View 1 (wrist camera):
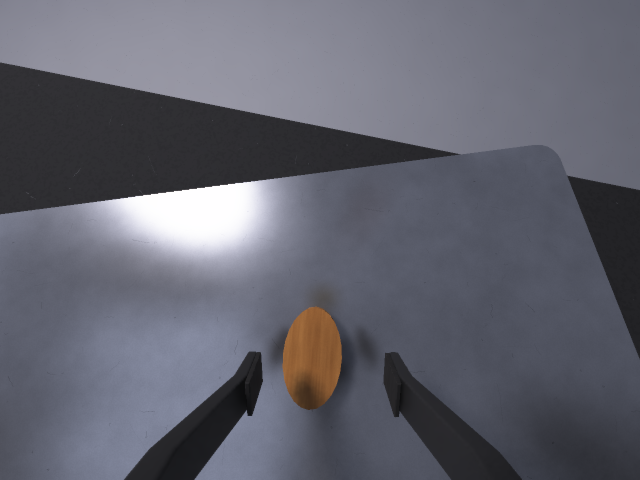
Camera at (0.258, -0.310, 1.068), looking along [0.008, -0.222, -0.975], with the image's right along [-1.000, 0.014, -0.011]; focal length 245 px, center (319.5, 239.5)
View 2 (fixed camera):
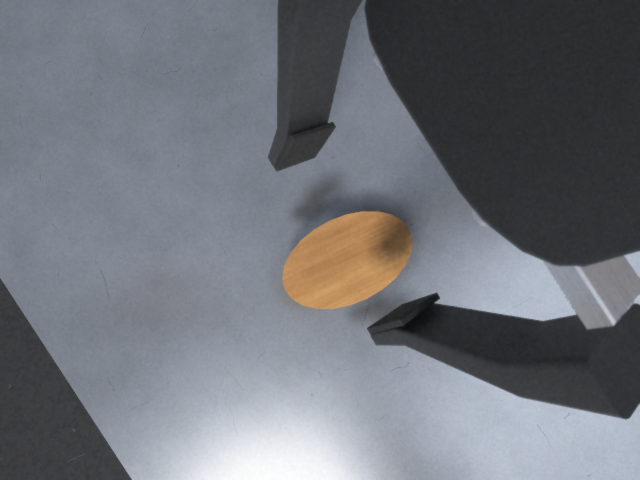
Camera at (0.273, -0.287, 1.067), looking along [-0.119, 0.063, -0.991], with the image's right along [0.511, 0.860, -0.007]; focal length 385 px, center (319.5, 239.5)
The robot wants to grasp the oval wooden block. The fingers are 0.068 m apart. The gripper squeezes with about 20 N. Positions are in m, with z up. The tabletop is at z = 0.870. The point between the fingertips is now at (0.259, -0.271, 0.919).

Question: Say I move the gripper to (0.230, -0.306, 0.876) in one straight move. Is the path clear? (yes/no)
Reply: no
